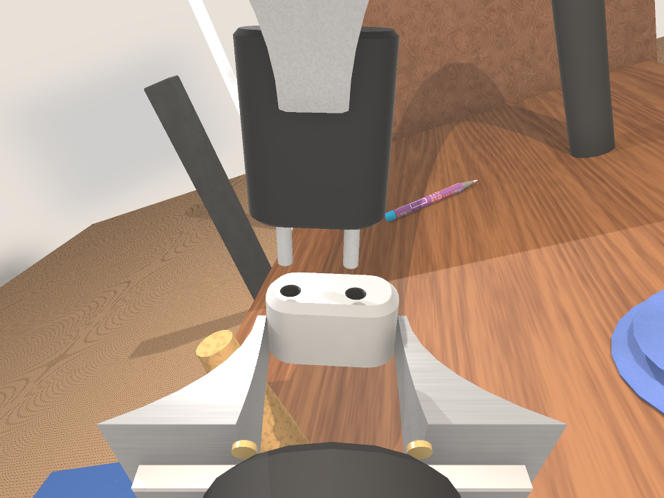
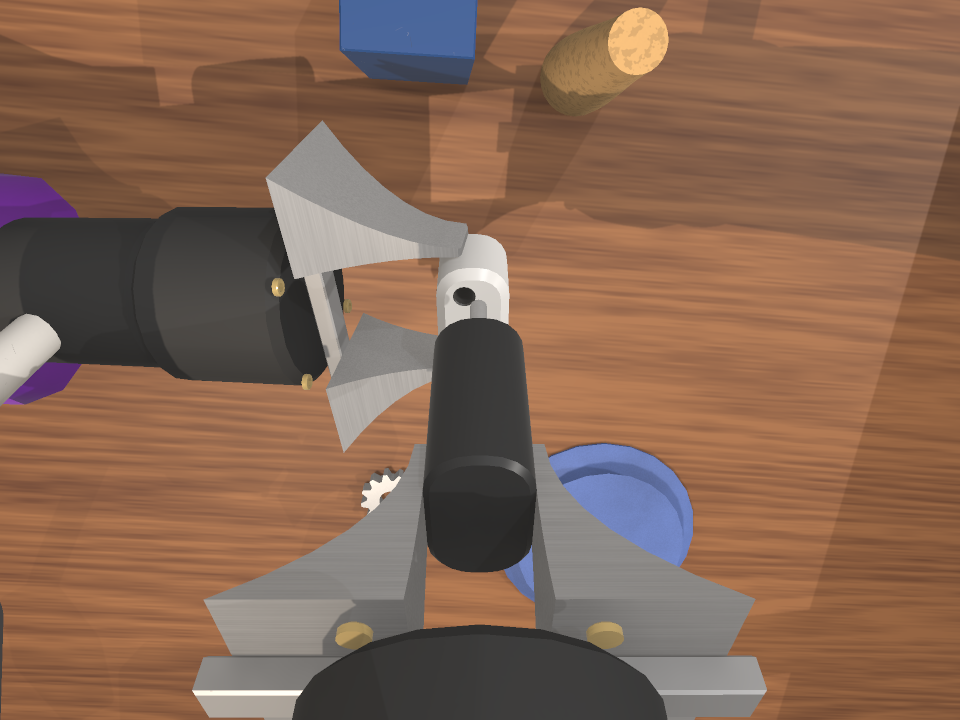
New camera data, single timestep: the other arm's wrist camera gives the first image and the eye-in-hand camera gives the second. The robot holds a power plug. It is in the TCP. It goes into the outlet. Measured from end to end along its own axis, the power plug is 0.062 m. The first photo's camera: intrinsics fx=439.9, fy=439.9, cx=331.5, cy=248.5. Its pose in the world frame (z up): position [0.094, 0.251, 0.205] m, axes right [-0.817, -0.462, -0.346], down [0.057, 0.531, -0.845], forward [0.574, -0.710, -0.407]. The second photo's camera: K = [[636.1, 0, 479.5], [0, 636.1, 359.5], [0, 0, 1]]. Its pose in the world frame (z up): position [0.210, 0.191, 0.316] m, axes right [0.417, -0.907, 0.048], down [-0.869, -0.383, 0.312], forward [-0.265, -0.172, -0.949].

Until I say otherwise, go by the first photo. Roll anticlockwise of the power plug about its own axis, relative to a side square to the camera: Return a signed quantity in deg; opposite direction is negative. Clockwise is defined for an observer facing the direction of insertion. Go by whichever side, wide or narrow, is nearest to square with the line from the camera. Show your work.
Across its leading end, its midline runs from (278, 263) to (357, 266)
Square to the camera, that would run from (277, 265) to (357, 264)
So it's rolled about 5° clockwise
So: -5
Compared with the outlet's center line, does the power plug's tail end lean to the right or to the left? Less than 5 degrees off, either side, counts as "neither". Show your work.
Leading end at (317, 264)
30 mm back along its center line: (317, 165)
If it were straight, that would be at (317, 165)
The difference has a component of 0.2 px to the right
At about 3.89 px/mm, that's 0.2 / 3.89 = 0.1 mm
Its tail end leans asin(0.1 / 30) = 0° that way
So: neither
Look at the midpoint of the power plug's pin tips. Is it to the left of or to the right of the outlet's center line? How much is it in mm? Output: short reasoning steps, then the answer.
Leading end at (317, 264), outlet at (323, 292)
Gap along the axis ≈ 6.9 mm
Pushed straight in, it lands at (318, 284)
Its miss has a component of 4.9 px to the left
Scale that way ≈ 3.39 px/mm
Offset = 4.9 / 3.39 = 1.4 mm
So: left, 1.4 mm
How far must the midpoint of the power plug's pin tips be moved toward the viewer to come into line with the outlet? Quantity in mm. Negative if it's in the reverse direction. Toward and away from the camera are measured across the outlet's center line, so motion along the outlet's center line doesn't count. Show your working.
The first photo: leading end at (317, 264), outlet at (323, 292)
The second photo: leading end at (478, 334), outlet at (464, 325)
Let g be the gap along the axis, d the offset away from the first photo's camera, and s the offset to the right in the first photo
s ≈ -1.4 mm
In the first photo it looks 7.9 mm out along the axis: 0.81 g + 0.58 d = 7.9
In the second photo it looks 3.8 mm across the axis (right is positive): 0.99 d + 0.12 s = 3.8
Solving: g = 6.9 mm, d = 4.0 mm
So: 4.0
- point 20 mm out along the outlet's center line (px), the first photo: (322, 231)
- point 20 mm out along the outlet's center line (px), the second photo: (463, 370)
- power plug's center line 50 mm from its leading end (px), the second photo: (479, 477)
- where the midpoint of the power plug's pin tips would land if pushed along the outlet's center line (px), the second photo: (478, 319)
